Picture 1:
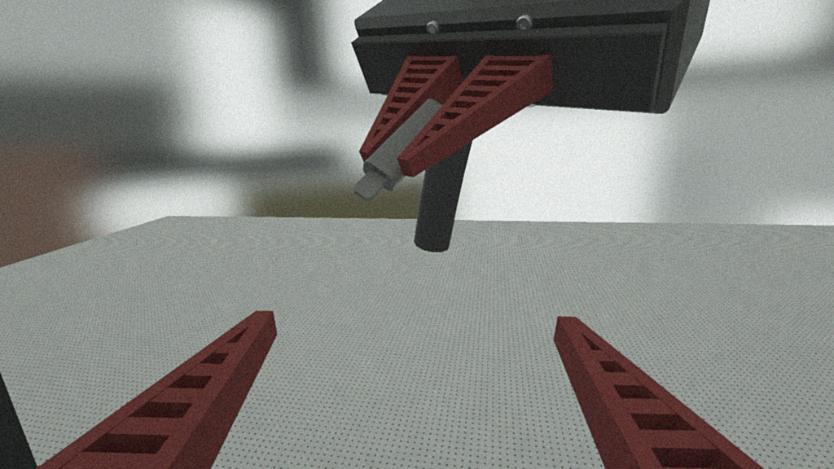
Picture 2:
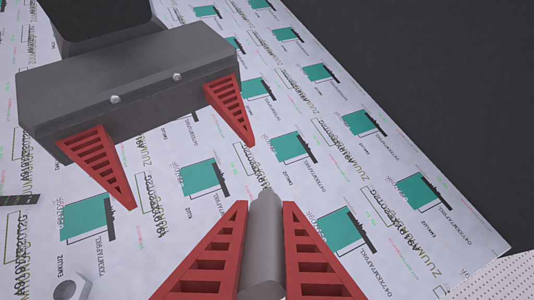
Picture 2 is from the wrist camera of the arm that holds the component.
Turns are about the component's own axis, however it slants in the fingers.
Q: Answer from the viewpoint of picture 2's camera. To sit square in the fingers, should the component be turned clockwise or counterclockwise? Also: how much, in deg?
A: 31.9° clockwise

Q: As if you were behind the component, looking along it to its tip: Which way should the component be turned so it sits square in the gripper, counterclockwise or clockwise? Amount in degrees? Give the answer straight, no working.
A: 31.9° clockwise

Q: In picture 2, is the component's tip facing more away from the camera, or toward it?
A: away

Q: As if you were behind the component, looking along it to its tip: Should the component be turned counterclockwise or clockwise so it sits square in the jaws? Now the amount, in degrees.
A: 31.9° clockwise

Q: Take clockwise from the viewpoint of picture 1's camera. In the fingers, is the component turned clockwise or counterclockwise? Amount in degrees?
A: 31.9° clockwise
